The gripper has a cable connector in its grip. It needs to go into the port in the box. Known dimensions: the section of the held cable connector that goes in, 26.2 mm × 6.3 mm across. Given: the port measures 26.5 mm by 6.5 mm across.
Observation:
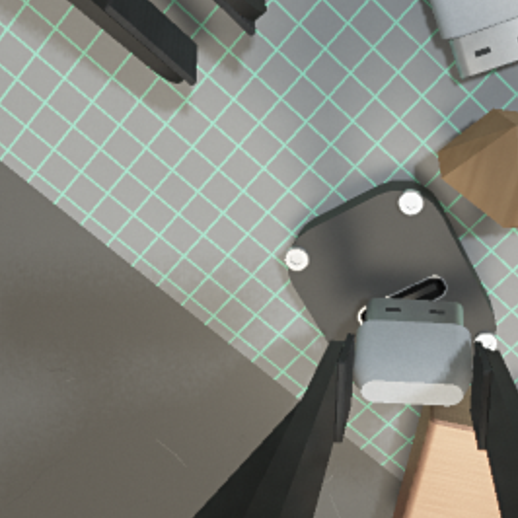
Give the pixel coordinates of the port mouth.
[402, 302]
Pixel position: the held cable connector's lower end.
[414, 308]
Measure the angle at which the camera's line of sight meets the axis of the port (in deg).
23
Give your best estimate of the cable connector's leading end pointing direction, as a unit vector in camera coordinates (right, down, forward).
[0.00, -0.59, 0.81]
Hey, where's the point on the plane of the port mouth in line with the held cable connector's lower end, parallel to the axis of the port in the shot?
[415, 296]
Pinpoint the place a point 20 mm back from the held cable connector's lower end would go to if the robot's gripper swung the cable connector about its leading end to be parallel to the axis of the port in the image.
[413, 340]
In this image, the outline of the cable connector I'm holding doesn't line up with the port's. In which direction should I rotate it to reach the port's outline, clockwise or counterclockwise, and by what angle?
Counterclockwise, 31°.
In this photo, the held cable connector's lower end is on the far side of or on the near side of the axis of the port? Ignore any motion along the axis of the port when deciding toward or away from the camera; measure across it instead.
Near side
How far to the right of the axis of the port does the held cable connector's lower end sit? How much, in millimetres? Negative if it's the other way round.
3
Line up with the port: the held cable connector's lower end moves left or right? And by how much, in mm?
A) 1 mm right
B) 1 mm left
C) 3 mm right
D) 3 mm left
D
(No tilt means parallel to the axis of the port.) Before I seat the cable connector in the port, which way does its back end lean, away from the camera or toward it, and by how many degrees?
Away from the camera, by 16 degrees.
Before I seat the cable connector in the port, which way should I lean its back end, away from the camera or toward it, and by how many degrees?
Toward the camera, by 16 degrees.
